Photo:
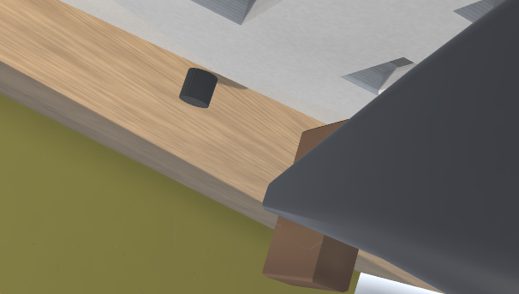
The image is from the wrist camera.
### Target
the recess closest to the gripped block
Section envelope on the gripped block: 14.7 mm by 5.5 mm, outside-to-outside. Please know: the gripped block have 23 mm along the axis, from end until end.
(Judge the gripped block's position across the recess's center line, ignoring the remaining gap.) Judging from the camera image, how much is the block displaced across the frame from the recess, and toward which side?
4.1 mm toward the left

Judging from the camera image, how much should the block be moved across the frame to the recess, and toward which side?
4.1 mm toward the right

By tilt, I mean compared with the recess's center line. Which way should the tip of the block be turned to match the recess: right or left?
Right

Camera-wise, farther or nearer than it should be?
Nearer

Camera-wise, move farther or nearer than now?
Farther

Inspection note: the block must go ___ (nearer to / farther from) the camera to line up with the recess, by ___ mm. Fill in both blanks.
Farther from, 4.9 mm

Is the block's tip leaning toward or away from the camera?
It's leaning away from the camera.

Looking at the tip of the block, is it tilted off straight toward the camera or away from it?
Away
